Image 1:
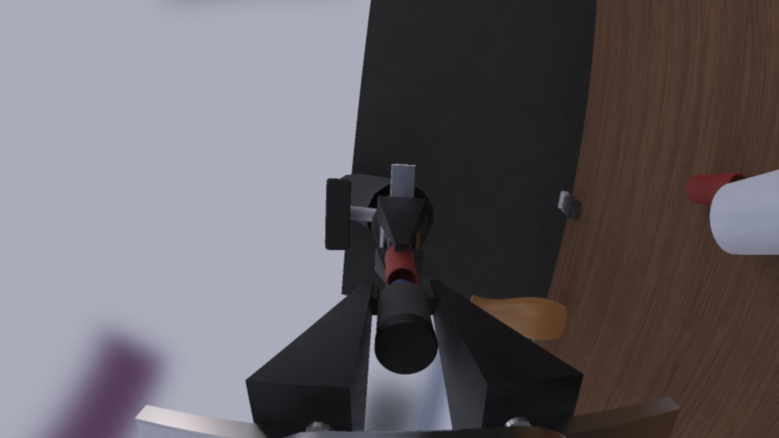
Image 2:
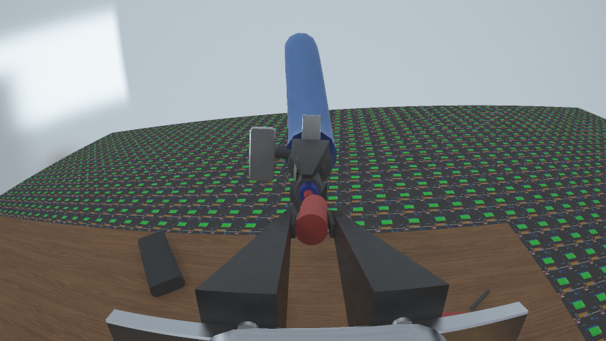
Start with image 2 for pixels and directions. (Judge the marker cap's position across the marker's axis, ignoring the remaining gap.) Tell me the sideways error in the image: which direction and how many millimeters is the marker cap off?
Right, 4 mm
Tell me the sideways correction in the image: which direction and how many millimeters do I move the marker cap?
Left, 4 mm
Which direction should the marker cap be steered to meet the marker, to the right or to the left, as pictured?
It should be steered to the left.
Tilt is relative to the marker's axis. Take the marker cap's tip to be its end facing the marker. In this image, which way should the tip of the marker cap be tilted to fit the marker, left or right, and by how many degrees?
Left, 2 degrees
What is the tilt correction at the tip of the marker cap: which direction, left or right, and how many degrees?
Left, 2°
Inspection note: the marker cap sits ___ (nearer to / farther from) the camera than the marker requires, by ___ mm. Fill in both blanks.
Farther from, 1 mm
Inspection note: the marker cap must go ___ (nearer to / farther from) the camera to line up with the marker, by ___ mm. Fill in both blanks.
Nearer to, 1 mm
